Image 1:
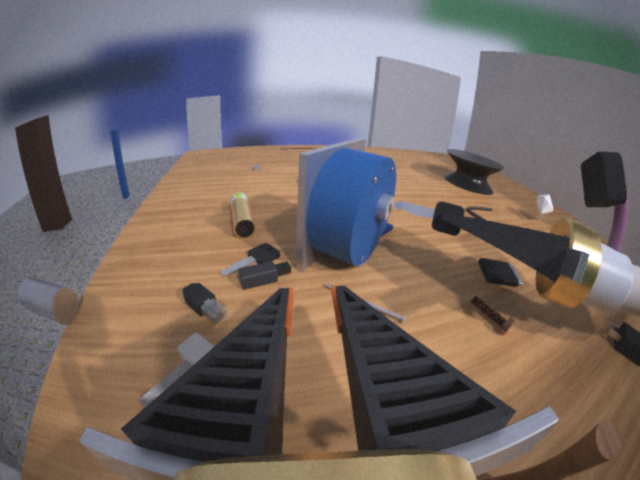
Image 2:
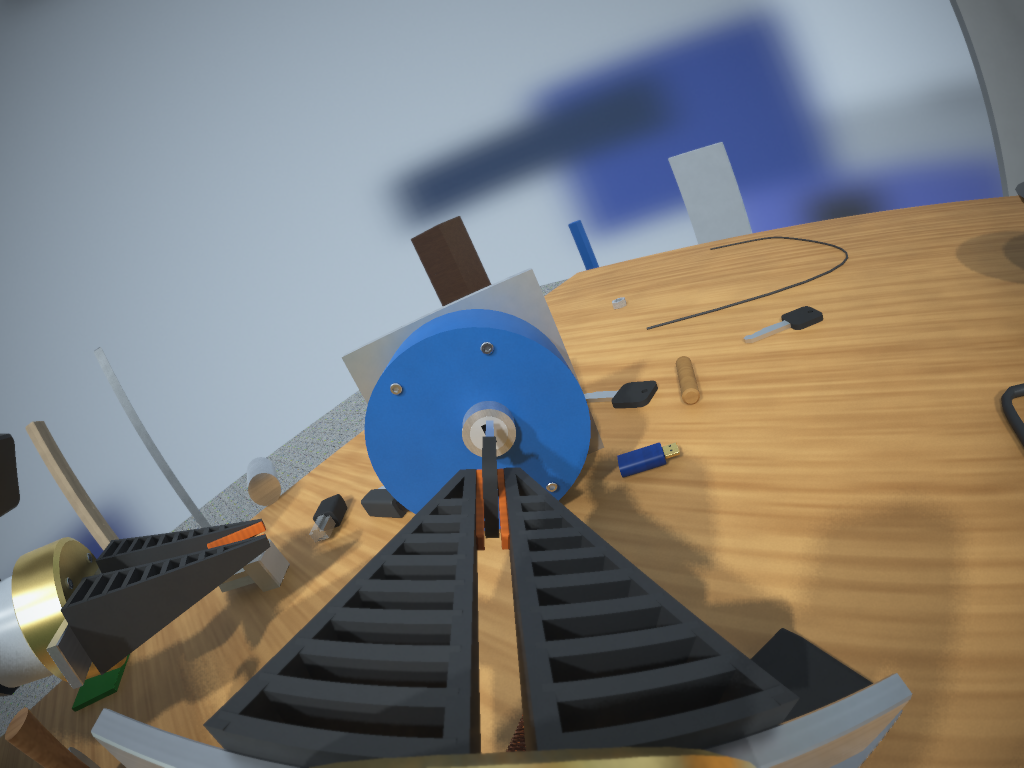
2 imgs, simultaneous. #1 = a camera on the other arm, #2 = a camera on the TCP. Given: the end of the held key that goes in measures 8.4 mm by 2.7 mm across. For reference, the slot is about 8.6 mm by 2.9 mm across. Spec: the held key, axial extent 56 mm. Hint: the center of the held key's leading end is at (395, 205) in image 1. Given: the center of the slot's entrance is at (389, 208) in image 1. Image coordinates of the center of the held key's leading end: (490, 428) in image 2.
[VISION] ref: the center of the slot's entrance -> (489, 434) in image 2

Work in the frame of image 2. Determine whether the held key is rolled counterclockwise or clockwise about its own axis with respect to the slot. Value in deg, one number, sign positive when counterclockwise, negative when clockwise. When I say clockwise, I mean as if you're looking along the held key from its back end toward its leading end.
-22

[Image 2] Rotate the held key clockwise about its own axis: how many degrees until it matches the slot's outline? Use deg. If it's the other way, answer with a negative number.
-22

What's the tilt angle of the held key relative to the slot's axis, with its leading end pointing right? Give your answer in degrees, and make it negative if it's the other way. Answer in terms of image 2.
1

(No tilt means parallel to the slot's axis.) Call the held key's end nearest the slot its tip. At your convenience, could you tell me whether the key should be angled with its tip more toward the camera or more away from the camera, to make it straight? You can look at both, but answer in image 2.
Toward

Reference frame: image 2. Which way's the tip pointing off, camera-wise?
Away from the camera.

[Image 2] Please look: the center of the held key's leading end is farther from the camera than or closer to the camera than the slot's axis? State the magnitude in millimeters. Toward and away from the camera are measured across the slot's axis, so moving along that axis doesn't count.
closer, 4 mm
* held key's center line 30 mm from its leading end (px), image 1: (430, 214)
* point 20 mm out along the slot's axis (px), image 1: (412, 216)
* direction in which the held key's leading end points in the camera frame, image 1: [-0.85, -0.26, 0.46]
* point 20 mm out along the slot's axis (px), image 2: (490, 460)
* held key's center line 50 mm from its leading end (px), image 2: (490, 496)
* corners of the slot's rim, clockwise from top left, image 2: (480, 426), (487, 423), (497, 441), (490, 444)
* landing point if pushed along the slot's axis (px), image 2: (489, 424)
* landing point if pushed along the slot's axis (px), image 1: (391, 203)

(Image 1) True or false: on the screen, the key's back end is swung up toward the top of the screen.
True

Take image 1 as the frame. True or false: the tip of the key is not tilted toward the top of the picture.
True
